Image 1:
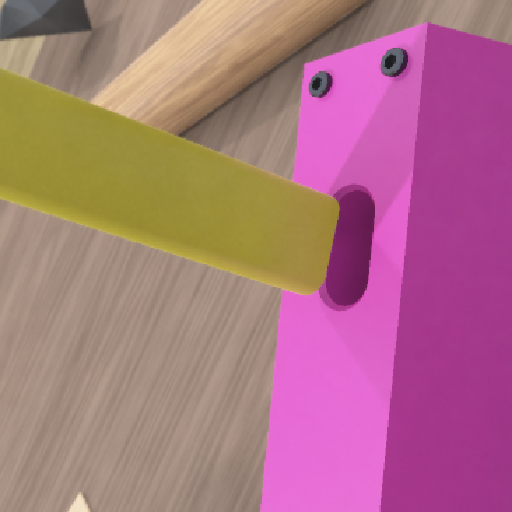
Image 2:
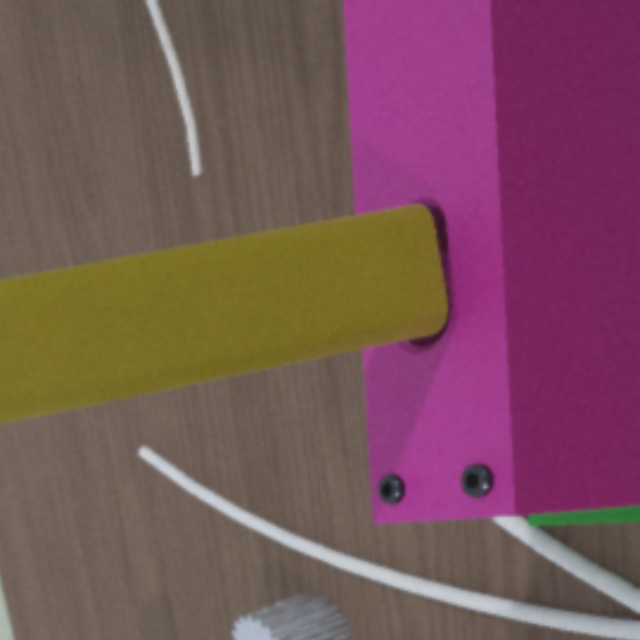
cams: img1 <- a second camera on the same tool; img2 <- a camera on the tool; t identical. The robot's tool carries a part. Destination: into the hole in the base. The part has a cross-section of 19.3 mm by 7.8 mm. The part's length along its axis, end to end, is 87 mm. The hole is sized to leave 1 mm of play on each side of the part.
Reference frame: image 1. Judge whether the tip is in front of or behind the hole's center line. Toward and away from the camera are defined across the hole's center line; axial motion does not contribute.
Behind
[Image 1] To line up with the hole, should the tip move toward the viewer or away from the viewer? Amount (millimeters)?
Toward, 4.1 mm
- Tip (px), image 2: (426, 269)
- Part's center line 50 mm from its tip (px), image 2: (113, 330)
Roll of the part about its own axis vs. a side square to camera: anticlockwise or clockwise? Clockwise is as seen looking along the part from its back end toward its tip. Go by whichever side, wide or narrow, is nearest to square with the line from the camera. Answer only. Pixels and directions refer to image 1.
Anticlockwise
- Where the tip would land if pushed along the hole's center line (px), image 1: (328, 247)
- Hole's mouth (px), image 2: (418, 277)
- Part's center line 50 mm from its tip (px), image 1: (97, 168)
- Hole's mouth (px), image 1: (345, 247)
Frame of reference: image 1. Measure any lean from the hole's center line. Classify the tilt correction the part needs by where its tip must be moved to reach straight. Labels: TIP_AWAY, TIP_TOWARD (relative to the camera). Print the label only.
TIP_TOWARD
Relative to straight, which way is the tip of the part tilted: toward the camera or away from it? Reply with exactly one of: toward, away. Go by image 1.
away
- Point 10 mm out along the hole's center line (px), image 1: (301, 241)
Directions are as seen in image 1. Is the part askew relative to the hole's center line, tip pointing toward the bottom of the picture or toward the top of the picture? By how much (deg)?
Down, 8°
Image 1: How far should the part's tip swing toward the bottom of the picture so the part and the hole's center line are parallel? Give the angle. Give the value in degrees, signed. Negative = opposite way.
-8
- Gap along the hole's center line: 2.4 mm
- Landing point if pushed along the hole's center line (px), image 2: (439, 269)
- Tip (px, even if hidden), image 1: (318, 246)
